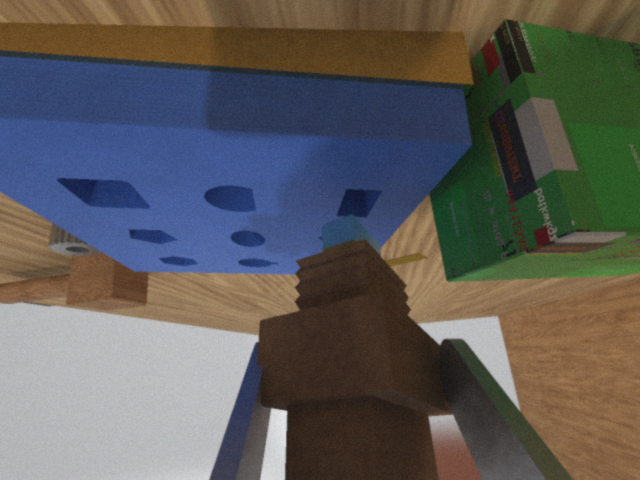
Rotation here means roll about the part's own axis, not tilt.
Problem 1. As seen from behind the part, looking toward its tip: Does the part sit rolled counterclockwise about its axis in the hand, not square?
yes
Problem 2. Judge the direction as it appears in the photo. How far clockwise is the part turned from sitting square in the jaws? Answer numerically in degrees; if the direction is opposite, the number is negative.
-30
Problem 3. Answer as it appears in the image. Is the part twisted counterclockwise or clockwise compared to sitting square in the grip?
counterclockwise
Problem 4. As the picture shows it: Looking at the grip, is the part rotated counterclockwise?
yes
